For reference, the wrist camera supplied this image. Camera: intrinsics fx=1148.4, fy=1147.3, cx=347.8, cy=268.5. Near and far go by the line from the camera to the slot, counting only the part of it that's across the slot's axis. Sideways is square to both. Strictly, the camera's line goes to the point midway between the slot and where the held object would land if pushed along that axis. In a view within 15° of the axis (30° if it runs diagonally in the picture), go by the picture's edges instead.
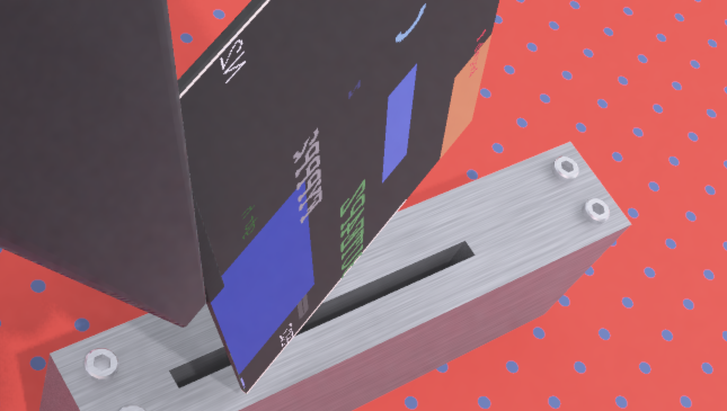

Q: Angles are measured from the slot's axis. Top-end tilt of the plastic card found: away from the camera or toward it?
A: The top end is tilted 18° toward the camera.

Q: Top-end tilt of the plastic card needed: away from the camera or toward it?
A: The top end needs tilting 18° away from the camera.

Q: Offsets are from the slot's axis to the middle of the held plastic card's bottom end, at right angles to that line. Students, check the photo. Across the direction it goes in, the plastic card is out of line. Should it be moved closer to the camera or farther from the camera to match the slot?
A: Closer

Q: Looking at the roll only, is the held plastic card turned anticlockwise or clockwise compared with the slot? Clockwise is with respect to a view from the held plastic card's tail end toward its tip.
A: Anticlockwise

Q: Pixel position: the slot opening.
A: (333, 308)

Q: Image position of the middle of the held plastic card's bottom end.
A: (361, 250)

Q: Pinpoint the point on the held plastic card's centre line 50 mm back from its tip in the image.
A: (366, 93)

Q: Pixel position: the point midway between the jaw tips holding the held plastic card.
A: (383, 67)

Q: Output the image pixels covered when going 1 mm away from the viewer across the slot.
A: 5.5

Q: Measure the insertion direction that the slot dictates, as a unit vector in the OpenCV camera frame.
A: [-0.29, 0.48, 0.83]

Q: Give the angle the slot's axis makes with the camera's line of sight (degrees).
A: 32 degrees

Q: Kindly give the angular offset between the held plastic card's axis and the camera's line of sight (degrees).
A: 19 degrees

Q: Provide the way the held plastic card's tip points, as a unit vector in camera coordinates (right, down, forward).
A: [0.00, 0.32, 0.95]

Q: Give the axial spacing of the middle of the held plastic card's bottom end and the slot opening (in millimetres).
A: 12.7 mm

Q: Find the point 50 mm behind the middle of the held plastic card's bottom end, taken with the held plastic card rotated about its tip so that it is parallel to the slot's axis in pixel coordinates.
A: (496, 28)

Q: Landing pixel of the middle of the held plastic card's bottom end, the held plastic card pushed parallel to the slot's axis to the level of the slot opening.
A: (336, 290)
